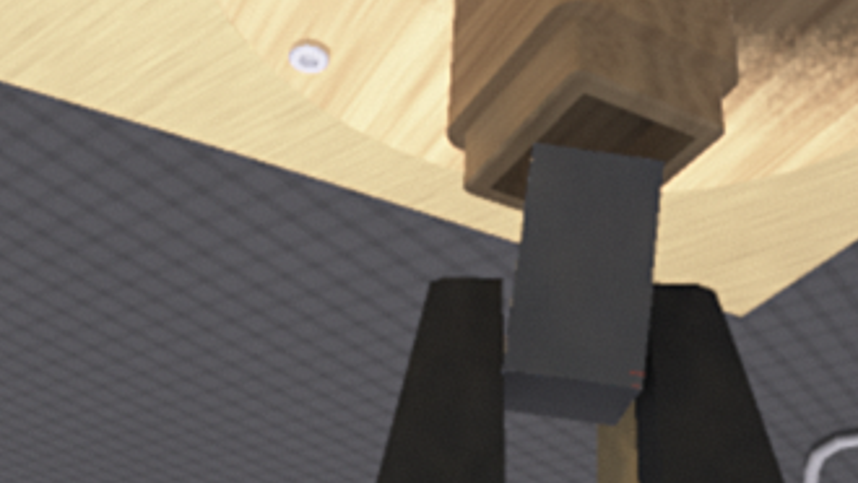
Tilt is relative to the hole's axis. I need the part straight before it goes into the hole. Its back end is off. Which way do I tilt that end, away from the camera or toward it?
Toward the camera.
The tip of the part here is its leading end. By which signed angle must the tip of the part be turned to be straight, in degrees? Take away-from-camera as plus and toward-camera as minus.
+12°
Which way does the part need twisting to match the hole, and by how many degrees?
Clockwise, 26°
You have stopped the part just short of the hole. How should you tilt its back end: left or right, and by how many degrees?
Right, 7°
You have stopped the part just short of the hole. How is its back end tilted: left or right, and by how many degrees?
Left, 7°
